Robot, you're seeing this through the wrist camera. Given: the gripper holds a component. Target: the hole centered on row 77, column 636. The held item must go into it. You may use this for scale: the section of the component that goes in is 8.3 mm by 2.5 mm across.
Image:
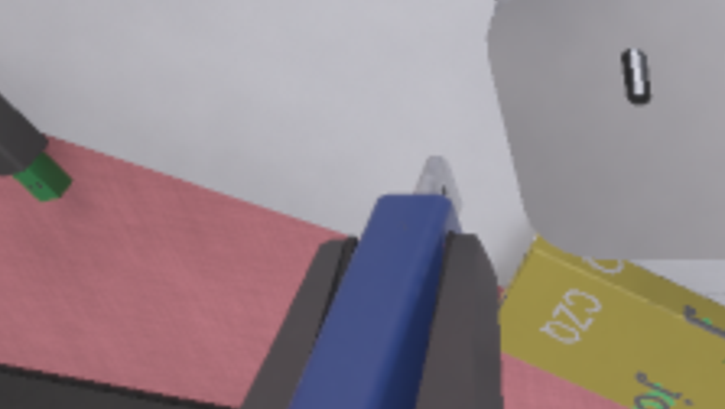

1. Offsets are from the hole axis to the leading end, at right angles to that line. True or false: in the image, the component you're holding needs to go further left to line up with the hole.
False
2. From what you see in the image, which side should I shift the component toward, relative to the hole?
The right
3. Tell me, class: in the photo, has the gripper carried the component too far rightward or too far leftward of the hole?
It has carried it too far leftward.
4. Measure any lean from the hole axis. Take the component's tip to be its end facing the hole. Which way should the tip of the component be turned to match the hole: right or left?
Left
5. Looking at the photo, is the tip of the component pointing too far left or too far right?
It's pointing too far right.
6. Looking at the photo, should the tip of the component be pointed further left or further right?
It should be pointed further left.
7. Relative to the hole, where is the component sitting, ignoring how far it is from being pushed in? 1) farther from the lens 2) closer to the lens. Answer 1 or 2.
1
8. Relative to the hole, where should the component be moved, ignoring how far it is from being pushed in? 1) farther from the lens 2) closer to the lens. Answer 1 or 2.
2
